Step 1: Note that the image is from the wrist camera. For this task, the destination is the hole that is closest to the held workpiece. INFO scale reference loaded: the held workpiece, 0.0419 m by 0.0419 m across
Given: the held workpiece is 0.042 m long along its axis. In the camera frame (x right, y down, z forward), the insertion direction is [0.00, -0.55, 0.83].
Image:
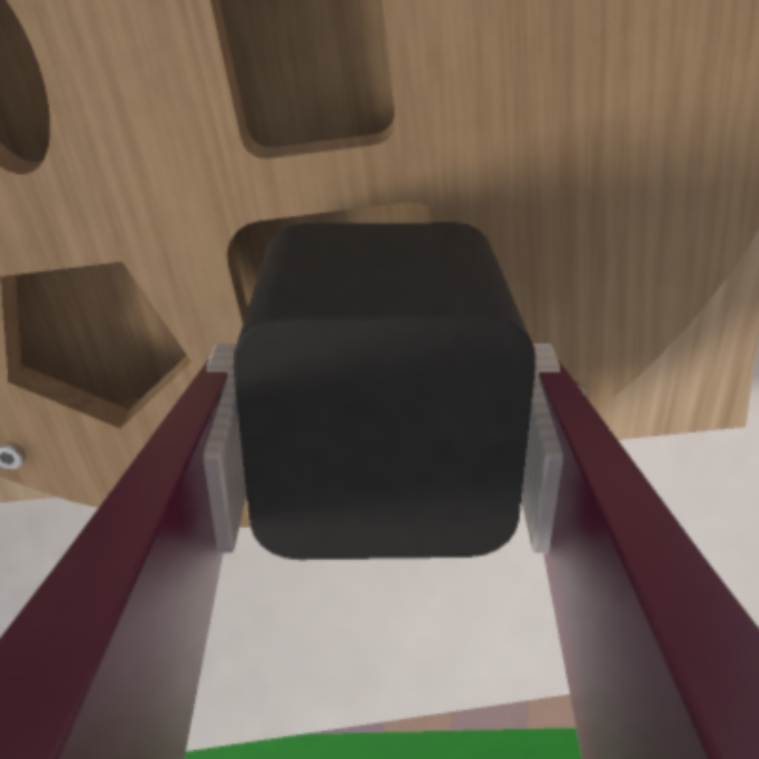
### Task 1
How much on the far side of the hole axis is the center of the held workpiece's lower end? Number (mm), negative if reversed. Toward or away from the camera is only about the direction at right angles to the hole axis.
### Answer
0
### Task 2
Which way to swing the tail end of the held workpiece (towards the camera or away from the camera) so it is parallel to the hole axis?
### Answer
away
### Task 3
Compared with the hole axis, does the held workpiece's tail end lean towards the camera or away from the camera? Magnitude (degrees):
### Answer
towards, 3°
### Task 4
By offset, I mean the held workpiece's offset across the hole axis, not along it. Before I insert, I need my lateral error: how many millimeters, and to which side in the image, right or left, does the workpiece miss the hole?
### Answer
6 mm, right
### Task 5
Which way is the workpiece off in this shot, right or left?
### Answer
It's off to the right.
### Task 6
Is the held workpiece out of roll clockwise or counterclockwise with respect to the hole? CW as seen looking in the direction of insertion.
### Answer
clockwise
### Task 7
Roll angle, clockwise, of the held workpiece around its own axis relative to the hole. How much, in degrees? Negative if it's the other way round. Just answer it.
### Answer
7
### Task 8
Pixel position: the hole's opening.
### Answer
(348, 315)
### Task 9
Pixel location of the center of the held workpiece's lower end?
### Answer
(379, 329)
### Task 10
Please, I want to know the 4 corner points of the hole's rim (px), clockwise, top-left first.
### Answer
(218, 225), (447, 197), (463, 394), (265, 415)
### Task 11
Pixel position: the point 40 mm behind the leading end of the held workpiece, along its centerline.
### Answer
(384, 441)
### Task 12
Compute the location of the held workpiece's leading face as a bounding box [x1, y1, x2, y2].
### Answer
[261, 221, 496, 424]
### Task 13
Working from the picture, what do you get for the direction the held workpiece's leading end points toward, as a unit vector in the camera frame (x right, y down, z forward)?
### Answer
[-0.02, -0.51, 0.86]
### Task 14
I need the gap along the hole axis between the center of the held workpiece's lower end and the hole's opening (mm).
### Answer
6 mm
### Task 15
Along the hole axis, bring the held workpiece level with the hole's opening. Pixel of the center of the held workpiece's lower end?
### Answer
(379, 314)
